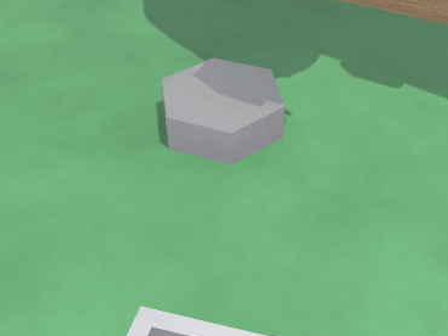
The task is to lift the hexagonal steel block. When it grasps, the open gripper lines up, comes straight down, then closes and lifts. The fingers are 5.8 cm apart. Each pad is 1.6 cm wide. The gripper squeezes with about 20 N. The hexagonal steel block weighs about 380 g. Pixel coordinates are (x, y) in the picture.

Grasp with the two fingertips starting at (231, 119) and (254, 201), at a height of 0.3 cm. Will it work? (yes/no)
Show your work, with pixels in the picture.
Way in: a finger hits the hexagonal steel block at (215, 93).
Answer: no
